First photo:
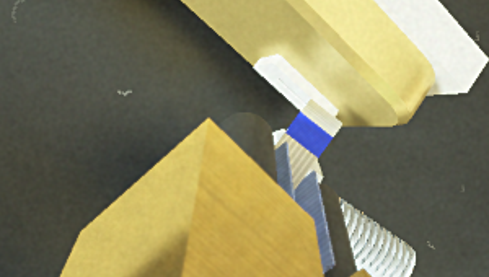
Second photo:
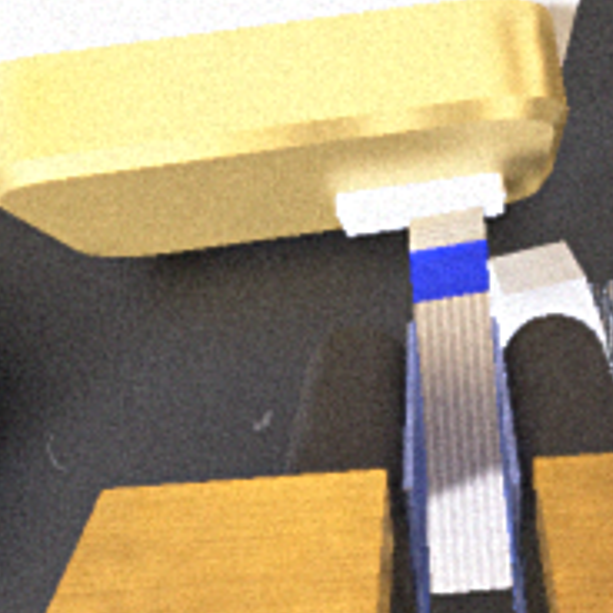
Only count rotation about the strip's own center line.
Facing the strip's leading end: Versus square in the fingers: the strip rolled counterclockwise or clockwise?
clockwise
